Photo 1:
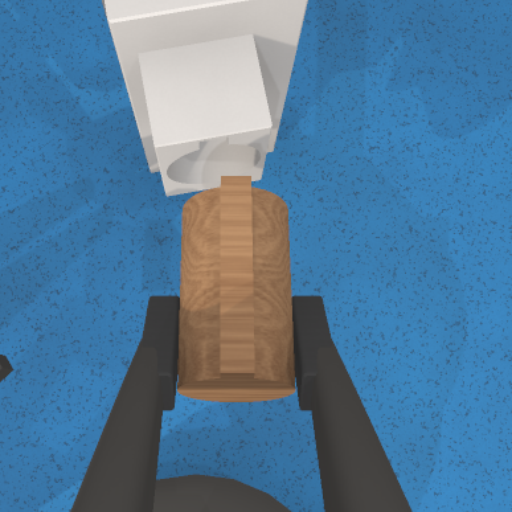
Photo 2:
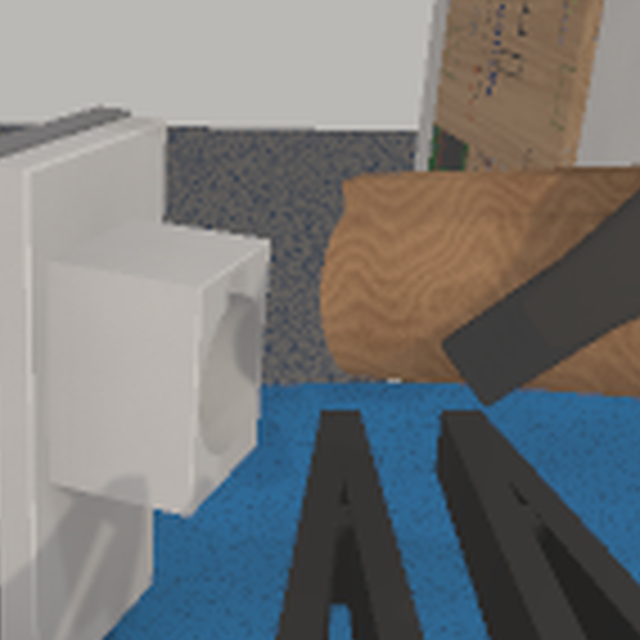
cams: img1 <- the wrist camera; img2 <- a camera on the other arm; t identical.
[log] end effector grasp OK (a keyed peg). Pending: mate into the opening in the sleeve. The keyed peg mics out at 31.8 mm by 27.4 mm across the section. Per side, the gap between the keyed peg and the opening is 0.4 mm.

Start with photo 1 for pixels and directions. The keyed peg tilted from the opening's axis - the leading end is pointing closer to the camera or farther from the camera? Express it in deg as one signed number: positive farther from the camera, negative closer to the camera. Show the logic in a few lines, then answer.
If it were straight, the keyed peg would be seen about 73° from end-on
It's seen about 62° from end-on
Its rear end leans 73 - 62 = 11° closer to the camera, so its leading end points farther from the camera
So: +11
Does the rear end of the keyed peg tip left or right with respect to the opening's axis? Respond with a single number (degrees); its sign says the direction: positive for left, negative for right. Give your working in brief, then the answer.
Leading end at [235, 212]
30 mm back along its center line: [235, 323]
If it were straight, that would be at [257, 326]
The difference has a component of 20.5 px left
At about 4.06 px/mm, that's 20.5 / 4.06 = 5.0 mm
Its rear end leans asin(5.0 / 30) = 10° that way, so its leading end points right
So: +10
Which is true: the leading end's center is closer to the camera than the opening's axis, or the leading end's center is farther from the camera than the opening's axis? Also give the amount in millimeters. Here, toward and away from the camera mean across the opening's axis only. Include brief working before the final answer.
Photo 1: leading end at [235, 212], opening at [213, 165]
Photo 2: leading end at [362, 291], opening at [231, 375]
Let g be the gap along the axis, d the offset away from photo 1's camera, and s the offset to the right in photo 1
s ≈ 3.2 mm
In photo 1 it looks 12.9 mm out along the axis: 0.93 g + 0.36 d = 12.9
In photo 2 it looks -17.5 mm across the axis (down is positive): 0.88 d - 0.47 s = -17.5
Solving: g = 20.9 mm, d = -18.2 mm
So: closer, 18.2 mm
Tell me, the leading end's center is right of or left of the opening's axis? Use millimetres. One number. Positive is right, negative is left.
+3.2
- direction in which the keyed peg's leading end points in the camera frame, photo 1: [0.01, -0.93, 0.36]
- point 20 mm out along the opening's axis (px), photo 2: [343, 398]
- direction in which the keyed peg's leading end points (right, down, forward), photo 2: [-0.83, -0.10, 0.55]
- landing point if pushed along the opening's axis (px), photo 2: [241, 270]
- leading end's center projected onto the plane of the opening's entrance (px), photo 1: [220, 138]
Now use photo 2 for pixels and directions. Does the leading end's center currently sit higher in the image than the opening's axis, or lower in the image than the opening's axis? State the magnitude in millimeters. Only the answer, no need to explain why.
higher, 17.7 mm
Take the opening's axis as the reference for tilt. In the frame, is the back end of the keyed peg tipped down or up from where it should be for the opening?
up
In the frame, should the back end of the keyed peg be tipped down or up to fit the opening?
down
